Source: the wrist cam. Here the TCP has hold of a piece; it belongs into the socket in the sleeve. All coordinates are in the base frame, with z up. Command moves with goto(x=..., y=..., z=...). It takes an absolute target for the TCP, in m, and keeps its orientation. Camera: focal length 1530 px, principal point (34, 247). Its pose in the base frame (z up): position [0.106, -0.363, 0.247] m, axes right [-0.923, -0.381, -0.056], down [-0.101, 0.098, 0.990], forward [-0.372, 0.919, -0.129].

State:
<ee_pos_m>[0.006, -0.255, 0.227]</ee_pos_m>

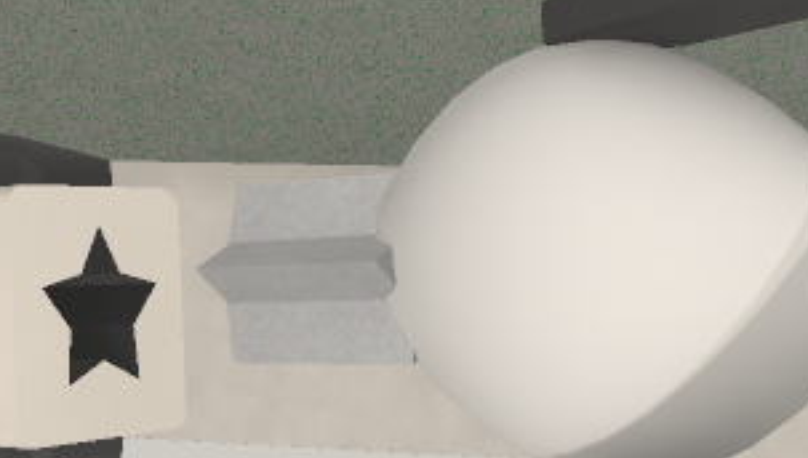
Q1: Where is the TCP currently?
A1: [0.006, -0.255, 0.227]
